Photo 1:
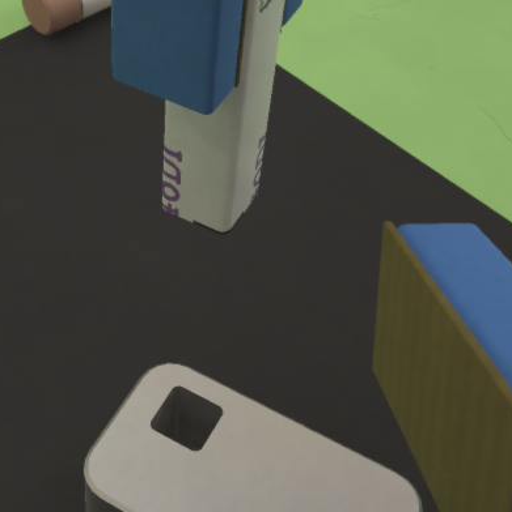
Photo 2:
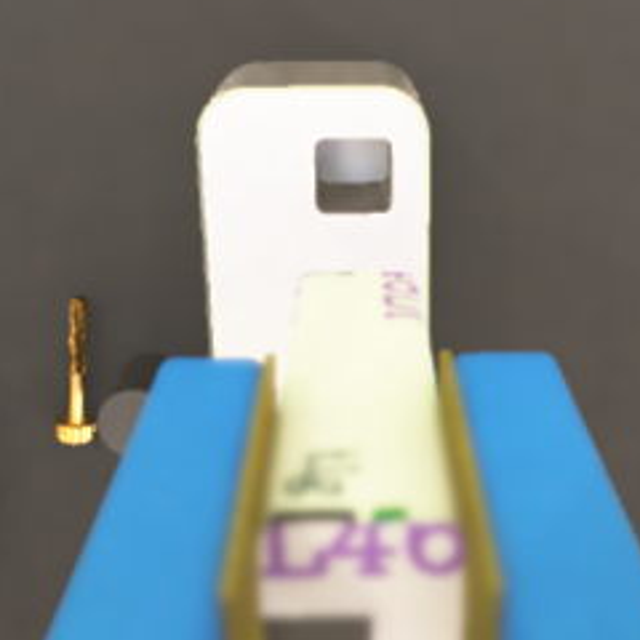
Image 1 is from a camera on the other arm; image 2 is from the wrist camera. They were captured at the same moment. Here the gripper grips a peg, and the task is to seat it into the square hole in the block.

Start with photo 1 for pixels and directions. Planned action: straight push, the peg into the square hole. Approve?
Yes. It's lined up and straight, so push it straight in.
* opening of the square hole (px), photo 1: (186, 417)
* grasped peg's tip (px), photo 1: (210, 198)
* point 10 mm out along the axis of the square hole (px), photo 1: (189, 392)
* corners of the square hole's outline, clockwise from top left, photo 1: (175, 383), (226, 409), (198, 454), (147, 426)
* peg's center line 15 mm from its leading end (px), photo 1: (216, 127)
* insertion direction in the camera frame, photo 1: [-0.02, 0.68, 0.73]
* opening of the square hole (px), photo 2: (353, 176)
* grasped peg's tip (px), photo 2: (357, 329)
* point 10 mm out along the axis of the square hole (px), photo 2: (354, 191)
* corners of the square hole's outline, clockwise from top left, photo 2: (313, 137), (392, 136), (392, 213), (315, 214)
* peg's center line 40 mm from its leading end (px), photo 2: (360, 538)
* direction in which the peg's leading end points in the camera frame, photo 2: [-0.02, -0.33, 0.94]
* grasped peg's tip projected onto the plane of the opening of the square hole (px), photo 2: (353, 176)
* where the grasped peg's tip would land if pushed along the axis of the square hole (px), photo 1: (186, 418)
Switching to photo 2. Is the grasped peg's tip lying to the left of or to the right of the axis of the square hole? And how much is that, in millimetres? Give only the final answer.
left, 0.1 mm
